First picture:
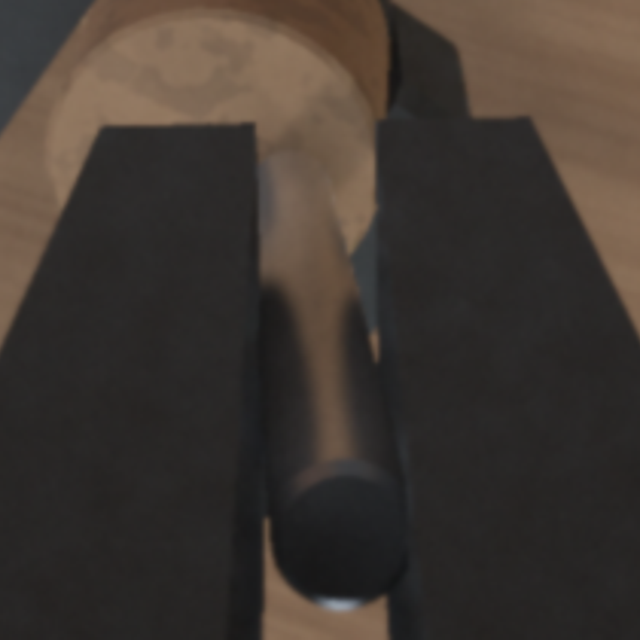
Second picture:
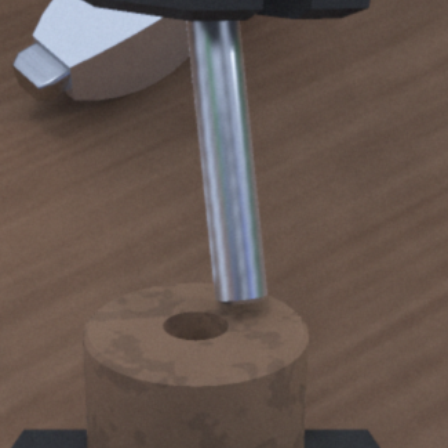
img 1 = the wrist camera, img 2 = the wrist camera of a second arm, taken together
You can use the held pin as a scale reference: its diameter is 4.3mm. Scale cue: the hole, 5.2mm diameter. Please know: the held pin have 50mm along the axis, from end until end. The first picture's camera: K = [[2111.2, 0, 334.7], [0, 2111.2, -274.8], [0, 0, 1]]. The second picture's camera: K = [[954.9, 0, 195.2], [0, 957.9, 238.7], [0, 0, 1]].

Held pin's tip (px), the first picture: (290, 189)
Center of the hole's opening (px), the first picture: (212, 167)
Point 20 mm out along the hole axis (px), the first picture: (165, 393)
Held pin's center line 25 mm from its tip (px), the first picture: (309, 311)
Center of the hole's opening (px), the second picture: (195, 325)
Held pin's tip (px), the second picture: (241, 301)
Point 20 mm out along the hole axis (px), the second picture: (195, 74)
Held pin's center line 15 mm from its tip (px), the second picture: (222, 115)
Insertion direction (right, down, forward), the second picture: [0.00, 0.94, 0.35]
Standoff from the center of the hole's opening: 1.2 mm
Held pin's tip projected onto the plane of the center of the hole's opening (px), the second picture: (241, 315)
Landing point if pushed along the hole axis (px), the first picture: (291, 178)

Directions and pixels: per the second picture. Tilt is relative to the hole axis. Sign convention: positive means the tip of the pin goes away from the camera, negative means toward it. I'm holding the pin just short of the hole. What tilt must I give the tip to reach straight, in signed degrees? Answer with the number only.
18.2

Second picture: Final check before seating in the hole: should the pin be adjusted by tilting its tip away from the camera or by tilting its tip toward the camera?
It should be adjusted by tilting its tip 18.2° away from the camera.

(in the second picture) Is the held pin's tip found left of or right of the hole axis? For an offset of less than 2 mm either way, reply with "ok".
Right

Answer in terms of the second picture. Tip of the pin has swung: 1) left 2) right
2

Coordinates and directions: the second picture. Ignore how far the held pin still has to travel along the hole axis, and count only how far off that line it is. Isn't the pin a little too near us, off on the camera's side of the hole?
No

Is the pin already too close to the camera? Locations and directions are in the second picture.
No

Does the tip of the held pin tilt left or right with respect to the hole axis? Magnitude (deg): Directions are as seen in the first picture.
2.5 deg left

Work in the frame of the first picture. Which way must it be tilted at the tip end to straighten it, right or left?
right
